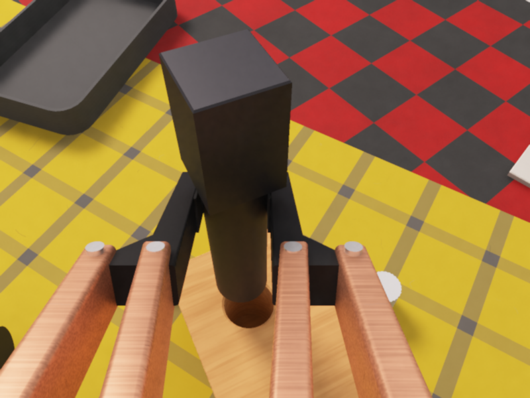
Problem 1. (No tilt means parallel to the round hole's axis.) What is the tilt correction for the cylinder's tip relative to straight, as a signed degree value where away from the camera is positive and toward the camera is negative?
+3.2°

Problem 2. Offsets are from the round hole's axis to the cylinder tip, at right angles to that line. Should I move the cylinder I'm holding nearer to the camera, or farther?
I should move it nearer.

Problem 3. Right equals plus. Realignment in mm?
2.6 mm
